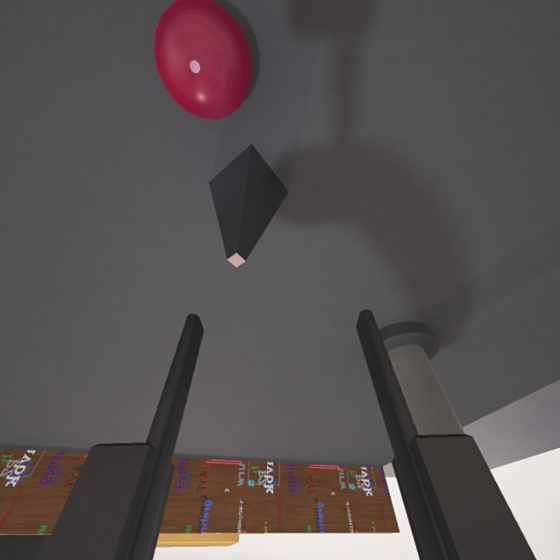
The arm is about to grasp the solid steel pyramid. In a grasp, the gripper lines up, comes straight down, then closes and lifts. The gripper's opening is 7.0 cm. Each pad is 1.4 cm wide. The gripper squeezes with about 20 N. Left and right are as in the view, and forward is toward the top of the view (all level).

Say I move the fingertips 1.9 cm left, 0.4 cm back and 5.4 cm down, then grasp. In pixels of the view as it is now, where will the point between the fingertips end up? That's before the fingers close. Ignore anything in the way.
(247, 257)

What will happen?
It slips out of the fingers as they lift.

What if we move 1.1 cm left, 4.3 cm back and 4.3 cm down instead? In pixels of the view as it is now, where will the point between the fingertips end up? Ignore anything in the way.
(262, 311)

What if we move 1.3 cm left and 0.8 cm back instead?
(253, 332)
